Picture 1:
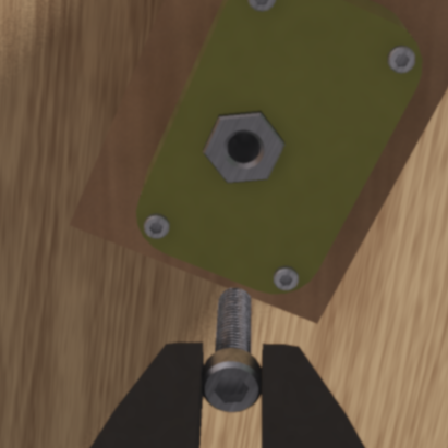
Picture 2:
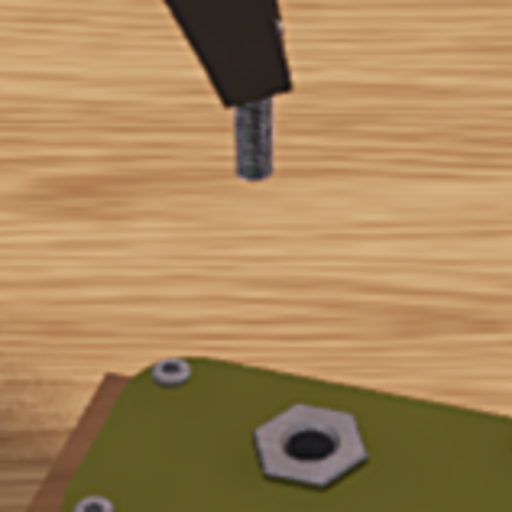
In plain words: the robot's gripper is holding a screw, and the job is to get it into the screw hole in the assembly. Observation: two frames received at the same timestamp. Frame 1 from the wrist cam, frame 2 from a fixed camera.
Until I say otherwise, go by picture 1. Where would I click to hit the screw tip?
(234,301)
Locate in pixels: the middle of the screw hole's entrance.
(243,149)
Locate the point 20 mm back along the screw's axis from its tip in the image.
(231,382)
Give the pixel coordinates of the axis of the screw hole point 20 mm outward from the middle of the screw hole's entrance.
(242,190)
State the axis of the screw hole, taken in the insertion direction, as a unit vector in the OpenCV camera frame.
[0.02, -0.34, 0.94]
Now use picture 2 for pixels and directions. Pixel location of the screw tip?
(254,171)
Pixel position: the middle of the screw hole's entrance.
(310,441)
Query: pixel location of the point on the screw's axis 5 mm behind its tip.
(253,139)
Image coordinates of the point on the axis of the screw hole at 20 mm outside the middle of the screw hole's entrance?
(310,325)
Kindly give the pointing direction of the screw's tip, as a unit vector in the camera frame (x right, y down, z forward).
[-0.05, 0.85, 0.52]
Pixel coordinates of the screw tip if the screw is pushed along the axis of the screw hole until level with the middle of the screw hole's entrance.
(256,442)
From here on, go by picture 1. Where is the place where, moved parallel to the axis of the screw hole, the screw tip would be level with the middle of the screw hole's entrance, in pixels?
(239,182)
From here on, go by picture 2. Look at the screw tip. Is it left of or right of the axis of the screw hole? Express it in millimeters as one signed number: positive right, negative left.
-7.1
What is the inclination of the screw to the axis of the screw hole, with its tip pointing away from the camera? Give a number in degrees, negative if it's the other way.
0
